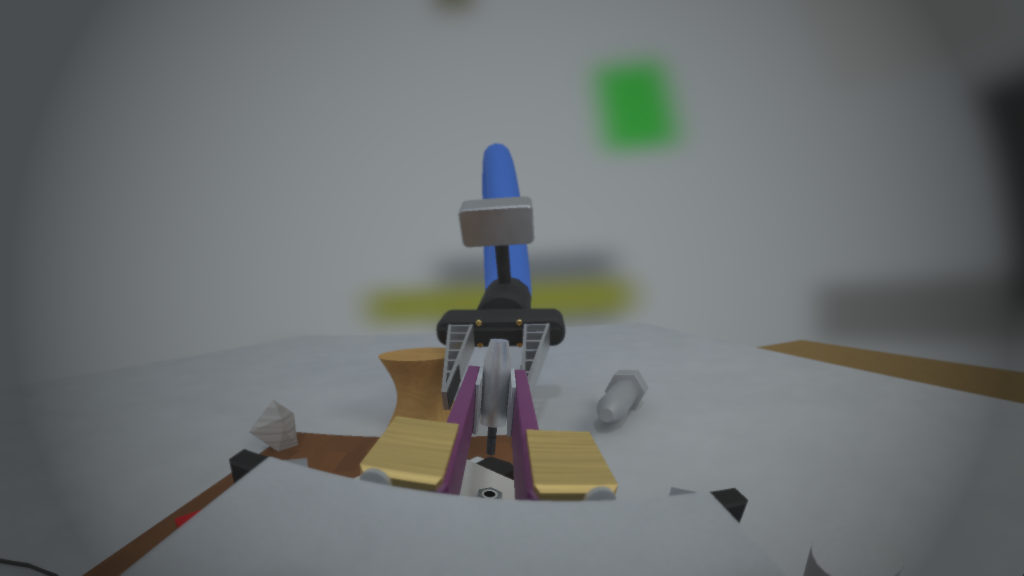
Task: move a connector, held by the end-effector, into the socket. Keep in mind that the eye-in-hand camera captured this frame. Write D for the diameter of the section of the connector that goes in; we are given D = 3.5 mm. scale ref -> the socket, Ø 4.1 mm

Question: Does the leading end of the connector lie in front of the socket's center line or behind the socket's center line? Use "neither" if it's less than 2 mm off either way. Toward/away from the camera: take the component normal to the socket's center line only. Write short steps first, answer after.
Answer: Tip at (490, 453), socket at (489, 494)
Gap along the axis ≈ 6.6 mm
Pushed straight in, it lands at (489, 467)
Its miss has a component of 26.3 px away from the viewer
Scale that way ≈ 1.42 px/mm
Offset = 26.3 / 1.42 = 18.5 mm
=> behind
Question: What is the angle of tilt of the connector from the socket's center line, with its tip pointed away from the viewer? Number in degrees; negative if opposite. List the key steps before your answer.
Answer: If it were straight, the connector would be seen about 60° from end-on
It's seen about 62° from end-on
Its tail end leans 62 - 60 = 2° away from the viewer, so its tip points toward the viewer
=> -2
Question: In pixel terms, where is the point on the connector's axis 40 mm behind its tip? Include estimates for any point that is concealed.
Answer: (498, 357)
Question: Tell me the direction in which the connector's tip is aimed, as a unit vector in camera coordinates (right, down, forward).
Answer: [-0.08, 1.00, 0.03]
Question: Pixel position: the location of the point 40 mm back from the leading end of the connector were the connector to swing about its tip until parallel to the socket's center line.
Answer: (498, 358)
